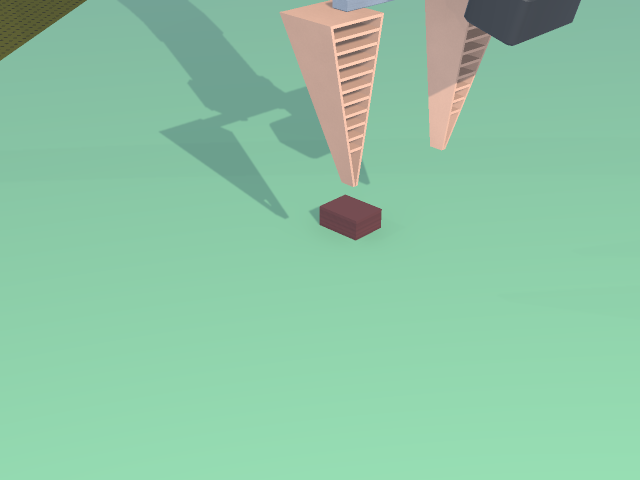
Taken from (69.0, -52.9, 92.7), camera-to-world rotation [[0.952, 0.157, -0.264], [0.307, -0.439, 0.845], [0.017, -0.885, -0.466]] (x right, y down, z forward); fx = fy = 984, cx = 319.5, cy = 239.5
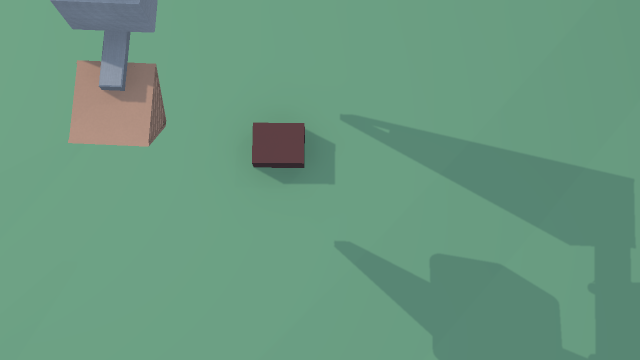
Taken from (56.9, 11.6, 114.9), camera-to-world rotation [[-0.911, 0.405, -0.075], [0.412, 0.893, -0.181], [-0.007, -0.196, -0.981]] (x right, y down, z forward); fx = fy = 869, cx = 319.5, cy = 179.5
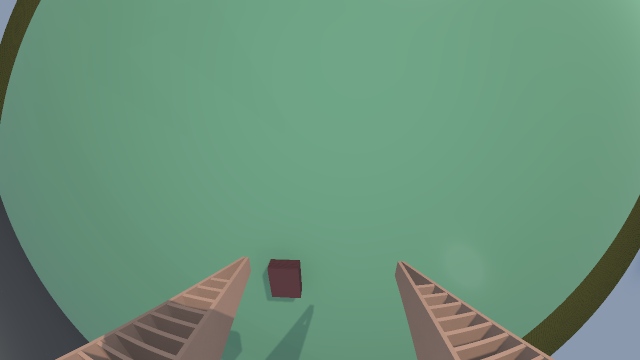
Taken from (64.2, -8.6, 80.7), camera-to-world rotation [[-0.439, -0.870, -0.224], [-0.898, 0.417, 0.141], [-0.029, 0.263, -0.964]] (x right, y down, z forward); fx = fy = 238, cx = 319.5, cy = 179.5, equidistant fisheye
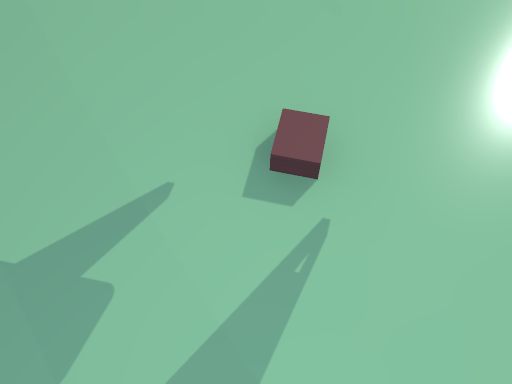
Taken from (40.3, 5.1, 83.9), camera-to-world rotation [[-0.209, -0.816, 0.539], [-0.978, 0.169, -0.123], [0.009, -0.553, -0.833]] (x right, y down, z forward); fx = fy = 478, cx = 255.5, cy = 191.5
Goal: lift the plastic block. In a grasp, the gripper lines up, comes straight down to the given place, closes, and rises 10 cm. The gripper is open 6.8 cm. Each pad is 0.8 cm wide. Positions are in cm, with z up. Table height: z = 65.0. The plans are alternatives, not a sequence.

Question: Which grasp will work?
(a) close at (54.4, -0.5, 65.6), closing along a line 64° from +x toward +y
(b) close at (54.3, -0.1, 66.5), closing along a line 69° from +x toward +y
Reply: (a)

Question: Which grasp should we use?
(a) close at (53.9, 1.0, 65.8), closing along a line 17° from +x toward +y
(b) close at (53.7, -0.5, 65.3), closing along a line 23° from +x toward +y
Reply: (b)

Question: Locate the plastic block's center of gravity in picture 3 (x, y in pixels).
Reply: (285, 279)

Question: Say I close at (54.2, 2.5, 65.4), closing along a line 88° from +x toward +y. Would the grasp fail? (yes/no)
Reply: yes

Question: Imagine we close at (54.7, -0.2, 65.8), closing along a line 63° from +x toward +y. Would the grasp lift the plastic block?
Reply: Yes

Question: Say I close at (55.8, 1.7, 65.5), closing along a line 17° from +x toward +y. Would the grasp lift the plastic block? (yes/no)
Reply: no

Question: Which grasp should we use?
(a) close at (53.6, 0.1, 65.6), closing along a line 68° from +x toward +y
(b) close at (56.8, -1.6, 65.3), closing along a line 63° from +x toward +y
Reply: (a)

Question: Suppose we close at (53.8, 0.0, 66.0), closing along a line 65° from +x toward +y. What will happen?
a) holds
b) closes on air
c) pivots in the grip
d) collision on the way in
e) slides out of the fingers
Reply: a

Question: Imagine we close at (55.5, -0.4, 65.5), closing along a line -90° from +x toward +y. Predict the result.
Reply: It's held firmly, and lifts cleanly.
